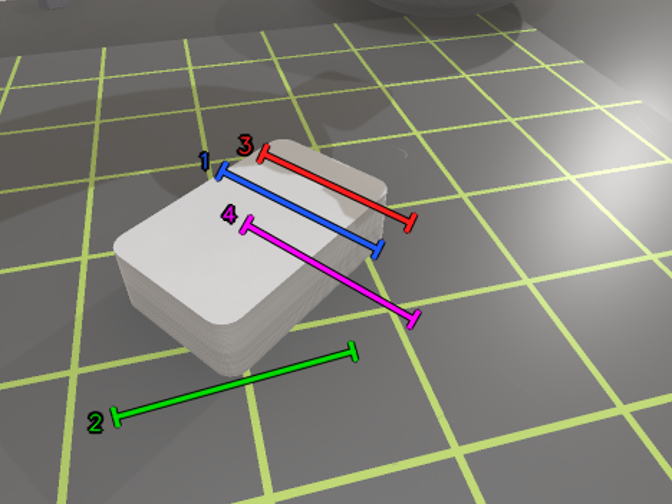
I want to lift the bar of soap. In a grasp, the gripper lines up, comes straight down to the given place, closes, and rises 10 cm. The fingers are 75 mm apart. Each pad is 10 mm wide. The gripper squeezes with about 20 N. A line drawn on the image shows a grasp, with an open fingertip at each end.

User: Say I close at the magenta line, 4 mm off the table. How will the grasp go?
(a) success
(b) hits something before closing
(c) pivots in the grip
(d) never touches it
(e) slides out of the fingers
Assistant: b
